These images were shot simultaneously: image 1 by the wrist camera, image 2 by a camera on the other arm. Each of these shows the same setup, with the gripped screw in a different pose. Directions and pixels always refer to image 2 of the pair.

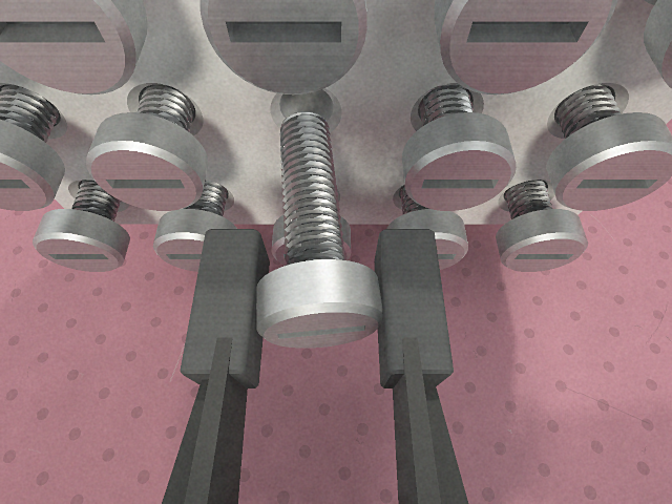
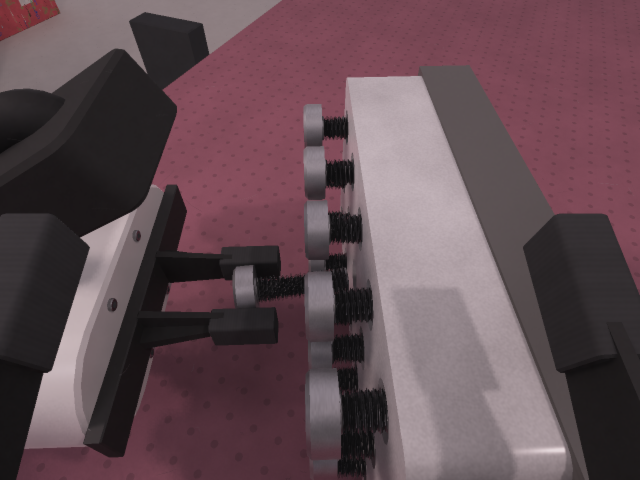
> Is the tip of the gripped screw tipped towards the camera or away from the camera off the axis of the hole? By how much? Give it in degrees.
away, 3.1°

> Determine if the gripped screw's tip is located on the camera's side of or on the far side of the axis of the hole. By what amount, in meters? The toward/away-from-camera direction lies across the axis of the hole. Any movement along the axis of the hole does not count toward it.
far side, 0.002 m

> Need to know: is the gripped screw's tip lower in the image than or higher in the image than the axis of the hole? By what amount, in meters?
lower, 0.001 m

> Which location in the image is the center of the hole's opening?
(354, 277)

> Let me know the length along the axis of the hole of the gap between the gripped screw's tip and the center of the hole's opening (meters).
0.003 m

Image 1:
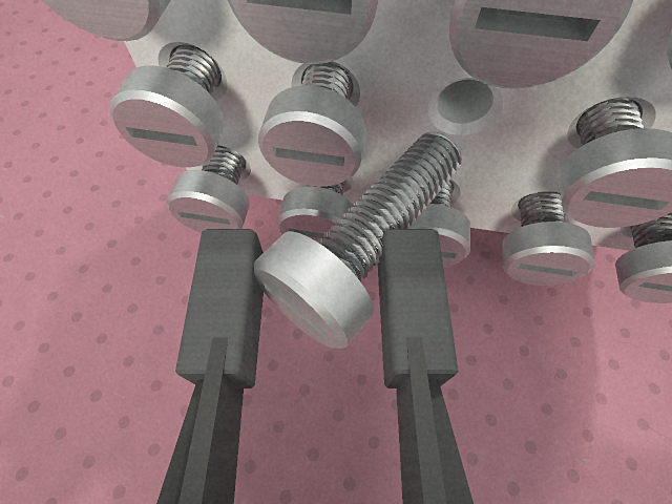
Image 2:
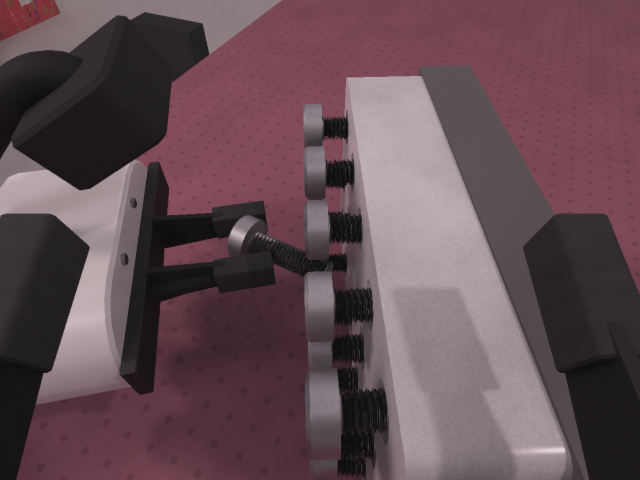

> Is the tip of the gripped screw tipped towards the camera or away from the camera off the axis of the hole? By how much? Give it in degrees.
towards, 17.3°

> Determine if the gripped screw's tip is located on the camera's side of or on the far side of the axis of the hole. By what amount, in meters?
far side, 0.005 m

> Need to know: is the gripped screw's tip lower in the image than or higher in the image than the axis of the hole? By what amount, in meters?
higher, 0.002 m

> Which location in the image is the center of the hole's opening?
(354, 277)

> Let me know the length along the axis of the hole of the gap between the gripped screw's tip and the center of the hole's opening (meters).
0.012 m

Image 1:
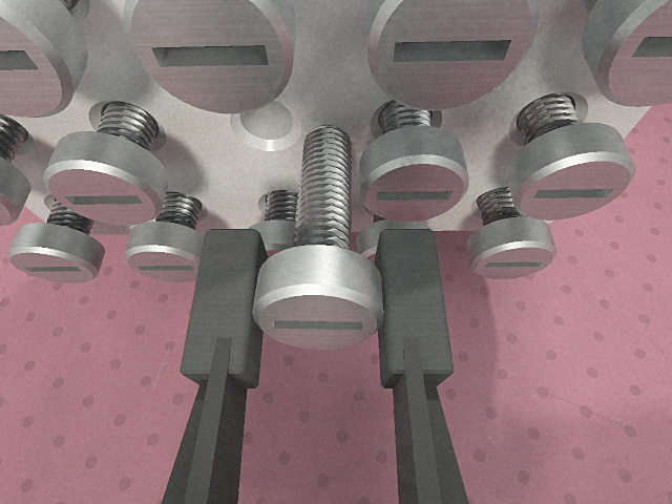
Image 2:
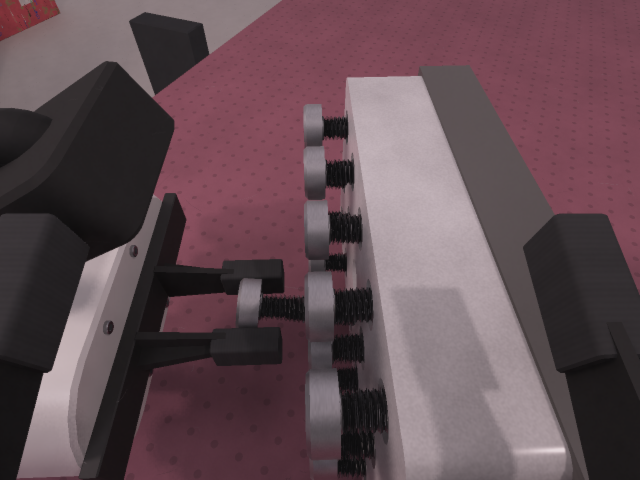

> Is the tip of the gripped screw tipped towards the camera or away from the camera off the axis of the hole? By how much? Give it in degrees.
away, 7.0°

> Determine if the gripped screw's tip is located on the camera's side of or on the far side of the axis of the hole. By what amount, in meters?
camera's side, 0.003 m

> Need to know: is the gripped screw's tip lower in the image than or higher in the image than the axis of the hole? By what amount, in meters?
lower, 0.015 m

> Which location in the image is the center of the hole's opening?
(354, 277)

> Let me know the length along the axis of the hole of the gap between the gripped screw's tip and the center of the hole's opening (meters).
0.001 m

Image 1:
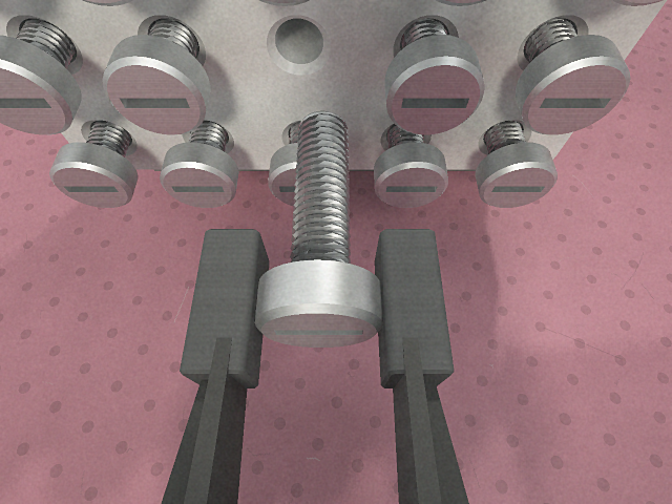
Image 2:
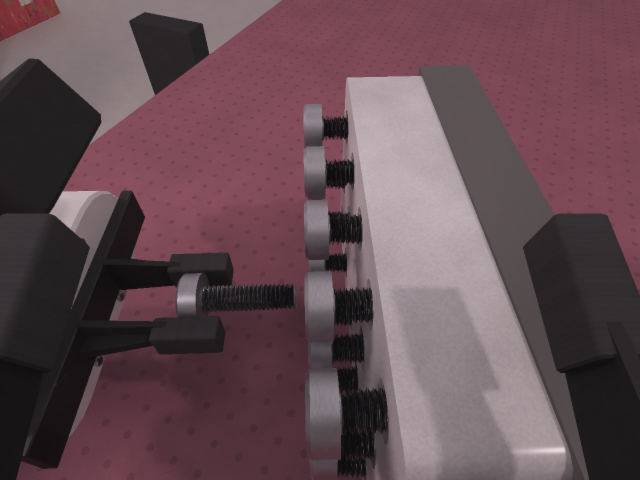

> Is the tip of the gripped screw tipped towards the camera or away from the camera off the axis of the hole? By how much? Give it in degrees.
0.0°

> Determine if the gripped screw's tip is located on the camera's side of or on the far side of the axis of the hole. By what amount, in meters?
camera's side, 0.001 m

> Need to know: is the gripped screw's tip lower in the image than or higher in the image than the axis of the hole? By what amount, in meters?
lower, 0.007 m

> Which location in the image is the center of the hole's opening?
(354, 277)

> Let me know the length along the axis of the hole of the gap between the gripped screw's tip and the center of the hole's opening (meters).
0.026 m
